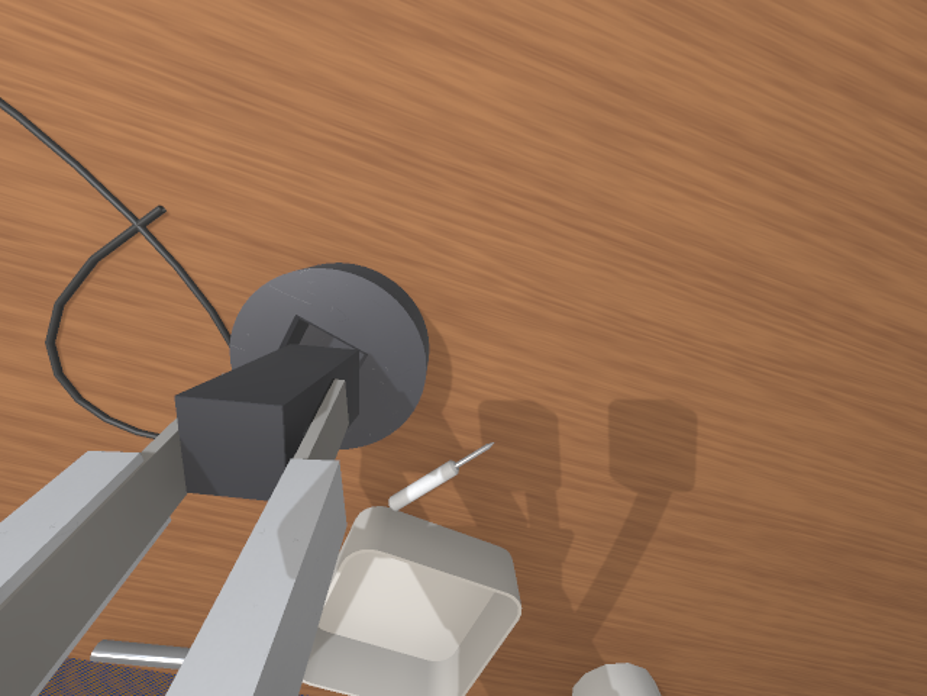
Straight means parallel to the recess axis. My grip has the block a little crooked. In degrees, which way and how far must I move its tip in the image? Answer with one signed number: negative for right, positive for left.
5°
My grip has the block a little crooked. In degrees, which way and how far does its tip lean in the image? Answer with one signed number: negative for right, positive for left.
-5°
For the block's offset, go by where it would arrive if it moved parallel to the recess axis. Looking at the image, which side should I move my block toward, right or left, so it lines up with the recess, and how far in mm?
Left, 7.4 mm
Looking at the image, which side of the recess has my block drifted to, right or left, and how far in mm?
Right, 7.4 mm
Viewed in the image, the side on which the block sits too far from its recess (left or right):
Right
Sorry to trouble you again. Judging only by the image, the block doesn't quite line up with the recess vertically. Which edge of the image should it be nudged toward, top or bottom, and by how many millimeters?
Top, 4.5 mm
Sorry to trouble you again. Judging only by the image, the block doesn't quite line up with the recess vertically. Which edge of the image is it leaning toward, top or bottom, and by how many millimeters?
Bottom, 4.5 mm
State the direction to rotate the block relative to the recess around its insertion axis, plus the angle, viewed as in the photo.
clockwise, 28°
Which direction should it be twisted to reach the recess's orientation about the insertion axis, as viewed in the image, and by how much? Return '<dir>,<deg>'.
clockwise,28
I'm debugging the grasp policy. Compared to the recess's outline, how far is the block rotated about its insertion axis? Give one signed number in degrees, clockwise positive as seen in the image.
-28°
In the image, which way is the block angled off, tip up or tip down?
Tip down
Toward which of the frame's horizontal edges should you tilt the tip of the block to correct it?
Toward the top edge
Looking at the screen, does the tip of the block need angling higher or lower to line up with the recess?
Higher
